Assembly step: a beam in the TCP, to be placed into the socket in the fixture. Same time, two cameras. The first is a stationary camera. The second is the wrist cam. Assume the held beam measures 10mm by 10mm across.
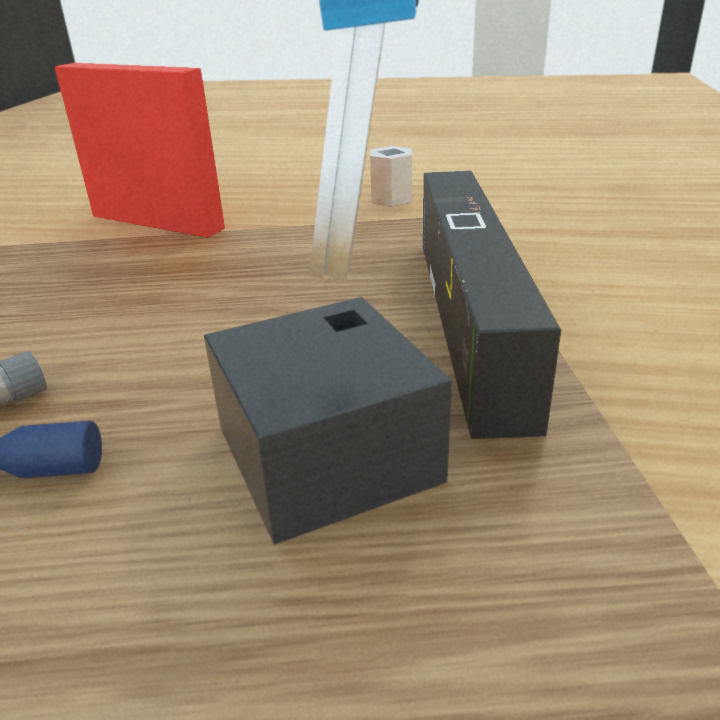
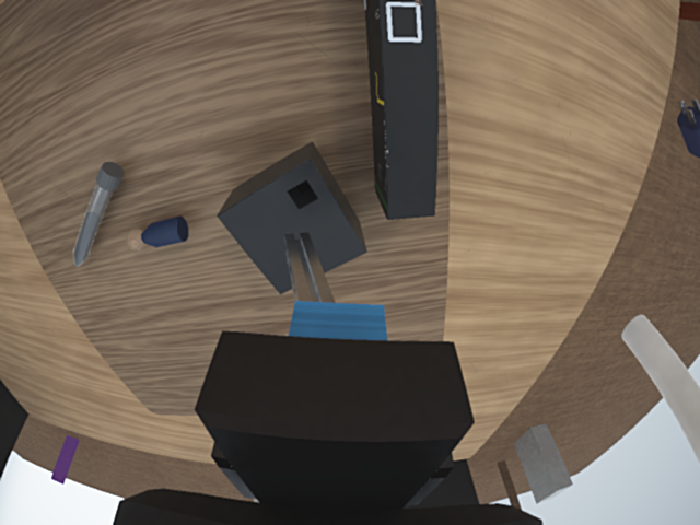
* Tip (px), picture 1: (329, 273)
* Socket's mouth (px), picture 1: (345, 320)
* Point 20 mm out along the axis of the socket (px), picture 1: (342, 260)
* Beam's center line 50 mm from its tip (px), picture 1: (355, 79)
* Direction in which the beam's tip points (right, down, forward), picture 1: [-0.14, 0.87, 0.47]
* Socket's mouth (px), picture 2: (302, 195)
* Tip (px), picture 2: (297, 244)
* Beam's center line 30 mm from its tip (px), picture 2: (307, 281)
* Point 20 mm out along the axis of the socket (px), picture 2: (300, 213)
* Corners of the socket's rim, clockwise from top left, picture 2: (286, 191), (306, 179), (318, 198), (298, 209)
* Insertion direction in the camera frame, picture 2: [-0.07, -0.55, 0.84]
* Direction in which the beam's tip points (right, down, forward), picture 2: [-0.25, -0.47, 0.85]
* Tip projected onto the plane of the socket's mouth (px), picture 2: (299, 220)
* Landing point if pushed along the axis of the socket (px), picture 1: (334, 342)
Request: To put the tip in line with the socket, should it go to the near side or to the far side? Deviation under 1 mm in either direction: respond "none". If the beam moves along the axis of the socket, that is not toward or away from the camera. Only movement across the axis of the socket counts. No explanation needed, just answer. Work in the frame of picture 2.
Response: Near side
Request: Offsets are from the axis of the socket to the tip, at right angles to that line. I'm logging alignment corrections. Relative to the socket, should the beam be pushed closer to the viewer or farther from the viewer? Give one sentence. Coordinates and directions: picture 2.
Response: It should be pushed closer to the viewer.
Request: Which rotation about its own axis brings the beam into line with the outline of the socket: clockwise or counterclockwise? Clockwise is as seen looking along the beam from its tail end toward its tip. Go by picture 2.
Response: Counterclockwise
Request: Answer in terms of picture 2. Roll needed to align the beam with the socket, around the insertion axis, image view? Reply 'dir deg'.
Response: ccw 30.8
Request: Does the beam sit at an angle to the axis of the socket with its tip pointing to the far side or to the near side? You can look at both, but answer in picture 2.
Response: Far side
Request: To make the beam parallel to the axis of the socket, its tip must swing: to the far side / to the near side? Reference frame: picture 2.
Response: Near side
